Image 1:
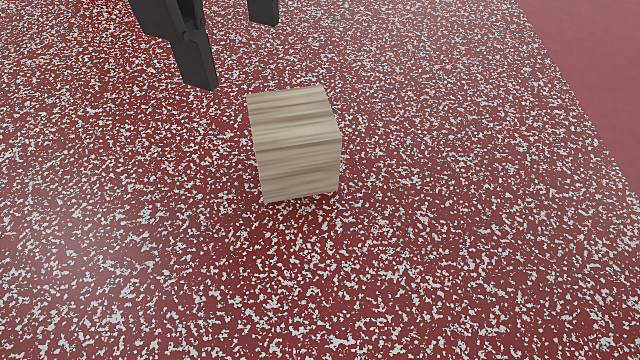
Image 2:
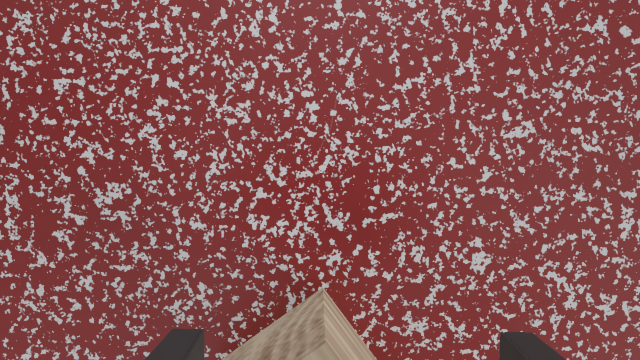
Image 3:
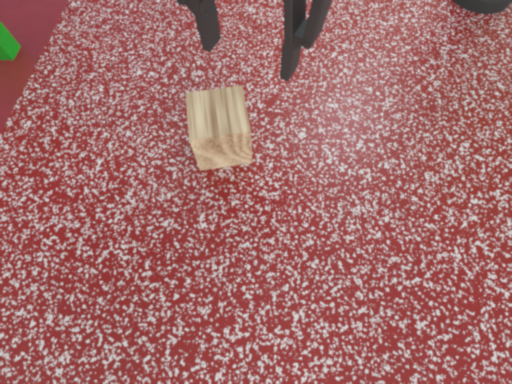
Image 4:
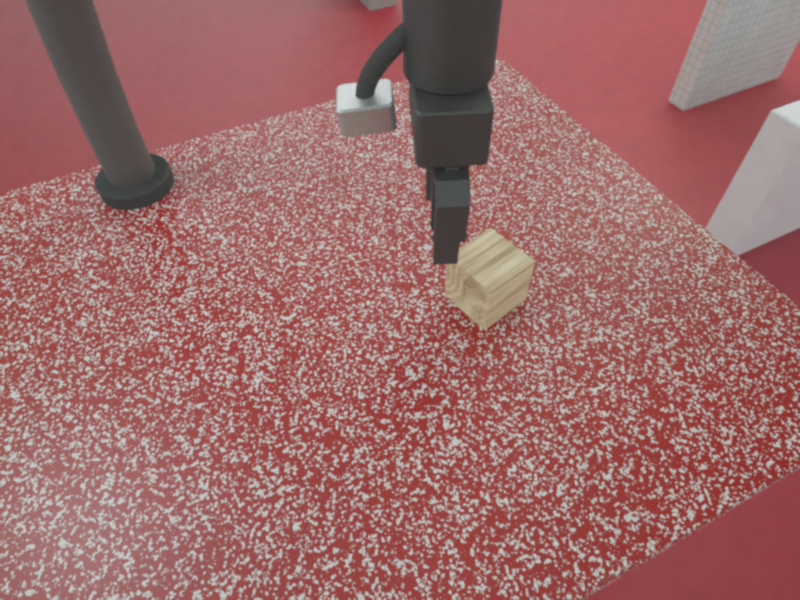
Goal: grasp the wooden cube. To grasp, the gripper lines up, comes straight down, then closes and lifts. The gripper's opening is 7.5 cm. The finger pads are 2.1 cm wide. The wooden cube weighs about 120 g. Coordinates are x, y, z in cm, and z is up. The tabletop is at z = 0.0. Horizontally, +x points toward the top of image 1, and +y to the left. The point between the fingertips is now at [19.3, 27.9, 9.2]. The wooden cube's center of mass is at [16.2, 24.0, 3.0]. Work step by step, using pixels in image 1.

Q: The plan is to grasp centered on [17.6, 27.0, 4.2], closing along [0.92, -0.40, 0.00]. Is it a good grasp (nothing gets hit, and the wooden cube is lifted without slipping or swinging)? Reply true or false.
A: Open fingertips: [227, 152] and [276, 91]
Their height above the table: 4.2 cm
Way in: clear.
The fingers overlap it by 1.8 cm from their tips.
They meet a corner or a slope.
That's too steep for friction to hold.
Answer: false
